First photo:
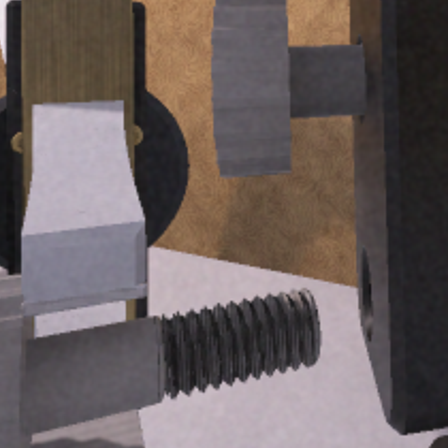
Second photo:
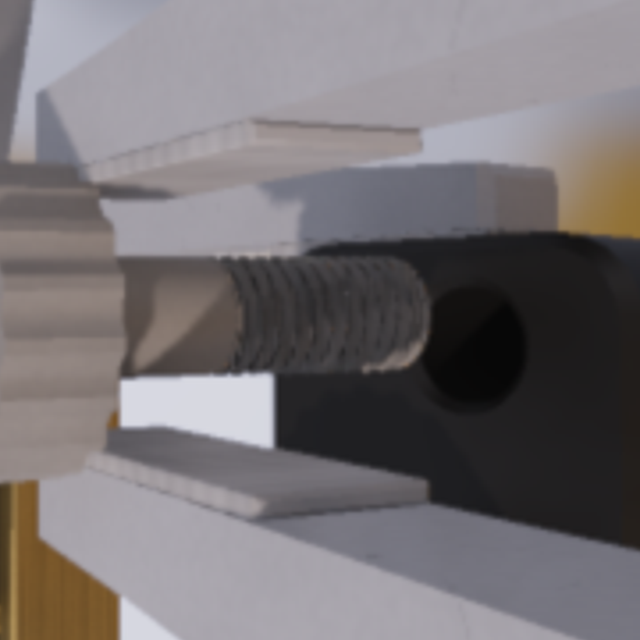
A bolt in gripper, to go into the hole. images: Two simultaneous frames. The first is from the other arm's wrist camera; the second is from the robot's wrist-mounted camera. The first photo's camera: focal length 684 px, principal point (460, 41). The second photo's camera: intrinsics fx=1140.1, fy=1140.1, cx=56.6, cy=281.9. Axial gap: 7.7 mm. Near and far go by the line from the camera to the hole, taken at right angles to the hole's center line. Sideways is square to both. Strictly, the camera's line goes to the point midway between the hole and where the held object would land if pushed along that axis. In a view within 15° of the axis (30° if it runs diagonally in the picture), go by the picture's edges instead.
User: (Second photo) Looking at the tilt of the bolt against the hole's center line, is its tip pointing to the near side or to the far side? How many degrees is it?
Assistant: 15° to the near side

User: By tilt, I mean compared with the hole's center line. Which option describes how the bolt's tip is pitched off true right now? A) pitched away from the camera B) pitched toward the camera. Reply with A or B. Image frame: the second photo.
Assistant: B

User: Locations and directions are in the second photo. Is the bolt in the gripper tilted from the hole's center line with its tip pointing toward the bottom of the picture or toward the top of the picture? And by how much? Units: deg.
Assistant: 0°

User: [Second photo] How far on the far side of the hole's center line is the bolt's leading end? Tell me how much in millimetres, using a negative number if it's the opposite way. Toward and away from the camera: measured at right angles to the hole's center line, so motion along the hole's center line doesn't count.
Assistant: 1.6

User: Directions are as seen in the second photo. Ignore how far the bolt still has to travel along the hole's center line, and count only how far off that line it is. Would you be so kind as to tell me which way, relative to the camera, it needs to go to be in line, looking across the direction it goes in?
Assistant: Toward the camera
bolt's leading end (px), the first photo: (310, 325)
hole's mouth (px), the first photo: (366, 292)
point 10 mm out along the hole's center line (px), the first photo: (291, 301)
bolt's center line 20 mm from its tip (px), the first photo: (143, 361)
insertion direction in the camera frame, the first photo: [0.97, -0.03, 0.25]
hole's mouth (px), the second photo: (463, 344)
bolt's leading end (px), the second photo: (394, 313)
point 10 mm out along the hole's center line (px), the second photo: (394, 346)
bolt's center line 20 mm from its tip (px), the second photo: (191, 316)
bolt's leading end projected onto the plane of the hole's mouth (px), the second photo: (446, 313)
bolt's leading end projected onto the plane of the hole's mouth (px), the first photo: (368, 318)
